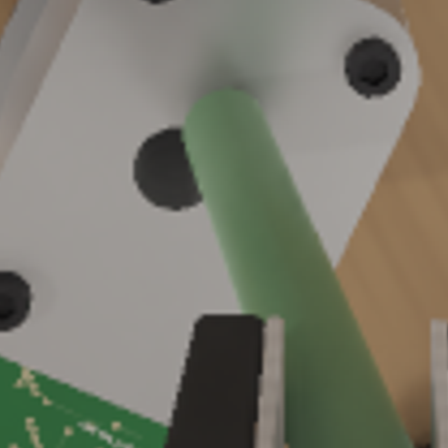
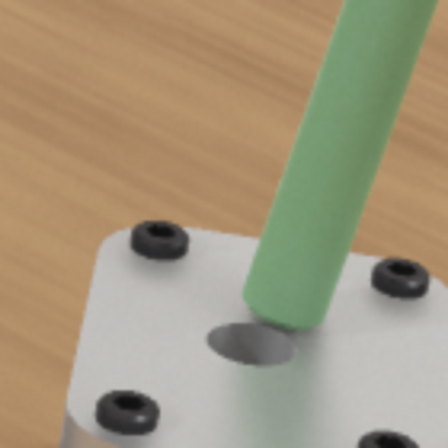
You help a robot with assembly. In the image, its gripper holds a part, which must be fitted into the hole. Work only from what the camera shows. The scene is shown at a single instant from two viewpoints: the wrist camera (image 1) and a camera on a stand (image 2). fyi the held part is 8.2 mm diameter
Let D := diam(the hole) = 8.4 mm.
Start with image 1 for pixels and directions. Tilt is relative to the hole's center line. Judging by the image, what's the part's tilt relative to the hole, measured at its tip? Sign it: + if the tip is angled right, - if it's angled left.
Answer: -9.7°
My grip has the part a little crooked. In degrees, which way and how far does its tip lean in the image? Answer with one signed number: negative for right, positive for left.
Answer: 9.7°
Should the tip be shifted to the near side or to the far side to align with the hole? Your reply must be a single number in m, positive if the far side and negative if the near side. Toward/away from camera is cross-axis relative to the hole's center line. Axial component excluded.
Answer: 0.0046
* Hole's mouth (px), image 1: (176, 168)
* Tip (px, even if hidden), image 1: (223, 126)
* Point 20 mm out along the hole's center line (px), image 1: (171, 273)
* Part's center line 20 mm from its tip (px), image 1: (263, 228)
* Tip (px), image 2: (280, 312)
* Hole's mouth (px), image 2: (251, 344)
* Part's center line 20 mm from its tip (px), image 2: (349, 118)
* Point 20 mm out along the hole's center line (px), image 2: (285, 143)
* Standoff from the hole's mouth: 0.0007 m
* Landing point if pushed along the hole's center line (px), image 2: (279, 319)
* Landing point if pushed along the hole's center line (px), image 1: (223, 123)
